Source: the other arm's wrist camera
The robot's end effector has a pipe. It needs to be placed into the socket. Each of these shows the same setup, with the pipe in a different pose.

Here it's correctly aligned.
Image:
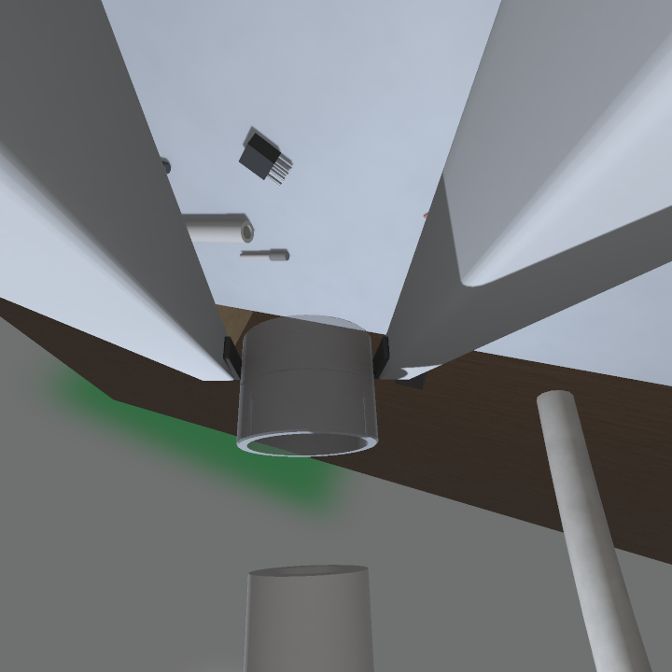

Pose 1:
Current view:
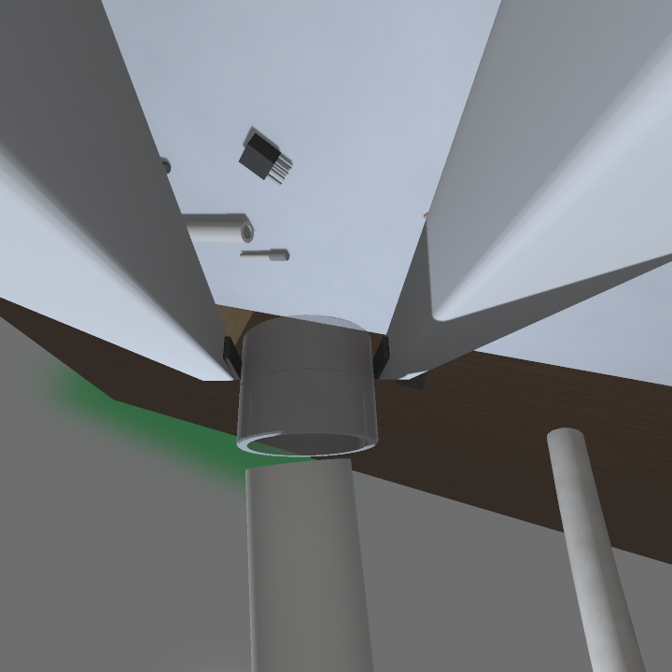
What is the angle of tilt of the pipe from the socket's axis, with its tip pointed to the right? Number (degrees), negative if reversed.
-4
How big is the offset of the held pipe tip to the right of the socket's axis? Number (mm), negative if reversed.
-2.2
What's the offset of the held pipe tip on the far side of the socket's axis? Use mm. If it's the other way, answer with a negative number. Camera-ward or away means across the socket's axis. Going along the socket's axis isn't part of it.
+3.6
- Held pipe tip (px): (298, 464)
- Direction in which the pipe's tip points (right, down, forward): [-0.10, -0.94, 0.32]
